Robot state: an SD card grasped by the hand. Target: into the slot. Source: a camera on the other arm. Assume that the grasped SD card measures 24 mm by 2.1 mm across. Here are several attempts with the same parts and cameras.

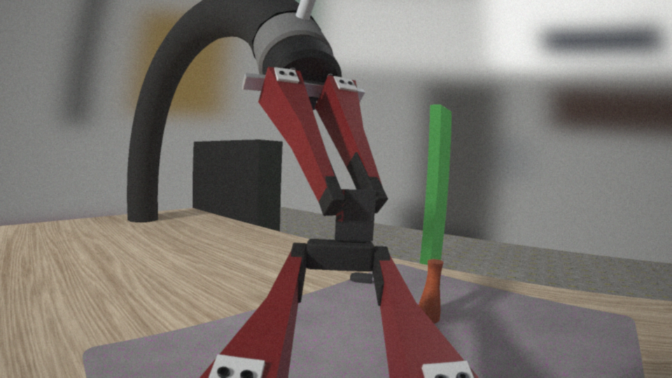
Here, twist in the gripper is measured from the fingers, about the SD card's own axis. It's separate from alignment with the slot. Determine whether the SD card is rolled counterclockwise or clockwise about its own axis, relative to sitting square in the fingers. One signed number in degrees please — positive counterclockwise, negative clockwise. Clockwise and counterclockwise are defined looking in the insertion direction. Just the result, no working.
-24
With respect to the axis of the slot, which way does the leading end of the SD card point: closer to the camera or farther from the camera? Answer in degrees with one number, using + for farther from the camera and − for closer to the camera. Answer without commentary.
0
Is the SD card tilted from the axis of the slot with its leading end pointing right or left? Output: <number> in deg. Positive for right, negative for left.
0

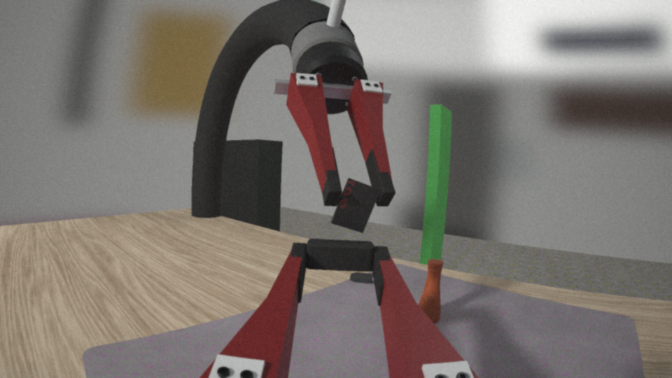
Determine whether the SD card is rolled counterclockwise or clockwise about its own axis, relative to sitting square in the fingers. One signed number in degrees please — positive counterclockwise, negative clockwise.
1
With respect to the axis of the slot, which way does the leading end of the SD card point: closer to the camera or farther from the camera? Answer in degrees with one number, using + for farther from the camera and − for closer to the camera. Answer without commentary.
0
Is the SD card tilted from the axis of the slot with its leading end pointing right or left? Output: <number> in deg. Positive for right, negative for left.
-19

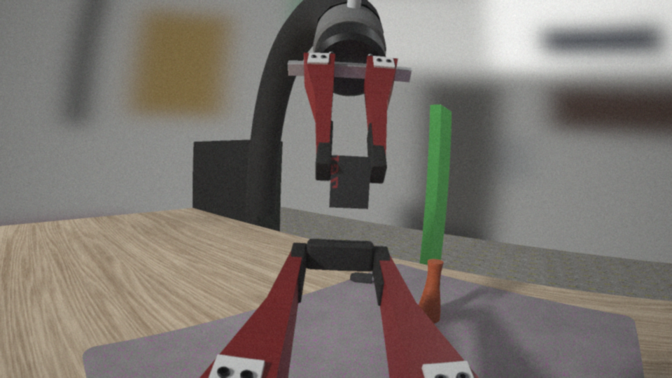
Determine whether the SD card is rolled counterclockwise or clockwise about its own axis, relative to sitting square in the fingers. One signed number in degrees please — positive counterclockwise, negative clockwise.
0
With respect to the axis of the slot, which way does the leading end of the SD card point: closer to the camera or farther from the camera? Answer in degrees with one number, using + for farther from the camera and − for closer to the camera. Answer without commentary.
0
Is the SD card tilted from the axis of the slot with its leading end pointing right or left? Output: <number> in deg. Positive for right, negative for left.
0

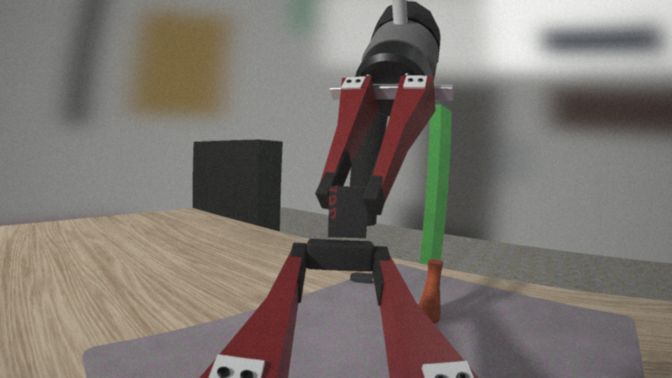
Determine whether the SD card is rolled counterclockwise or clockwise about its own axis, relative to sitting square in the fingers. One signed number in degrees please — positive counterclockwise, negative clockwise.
24
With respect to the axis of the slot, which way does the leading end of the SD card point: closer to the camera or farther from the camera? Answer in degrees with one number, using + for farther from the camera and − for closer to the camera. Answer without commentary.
0
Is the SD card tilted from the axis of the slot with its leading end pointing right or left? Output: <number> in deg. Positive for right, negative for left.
1

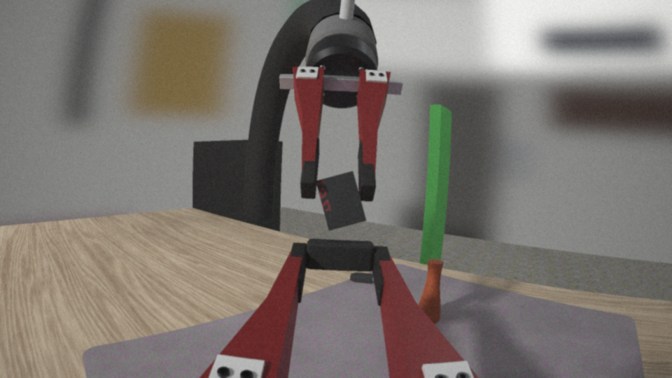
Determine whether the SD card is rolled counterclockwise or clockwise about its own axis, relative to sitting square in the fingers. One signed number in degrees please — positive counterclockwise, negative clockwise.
-1
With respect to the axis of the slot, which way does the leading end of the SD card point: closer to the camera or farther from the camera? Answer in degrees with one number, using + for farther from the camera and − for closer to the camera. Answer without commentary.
-8
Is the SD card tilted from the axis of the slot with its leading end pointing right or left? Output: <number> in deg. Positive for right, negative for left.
18

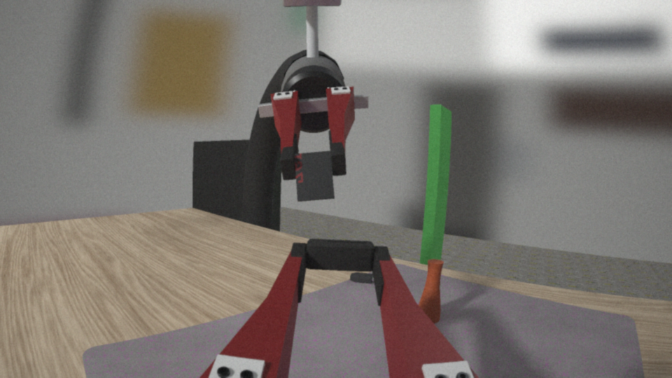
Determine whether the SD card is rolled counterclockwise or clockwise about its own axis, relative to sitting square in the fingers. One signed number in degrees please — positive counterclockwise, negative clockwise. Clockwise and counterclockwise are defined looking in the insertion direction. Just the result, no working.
0
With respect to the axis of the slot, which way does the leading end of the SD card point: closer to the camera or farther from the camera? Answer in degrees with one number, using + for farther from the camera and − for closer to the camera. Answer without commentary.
-17
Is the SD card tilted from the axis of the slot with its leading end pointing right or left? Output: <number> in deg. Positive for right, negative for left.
8
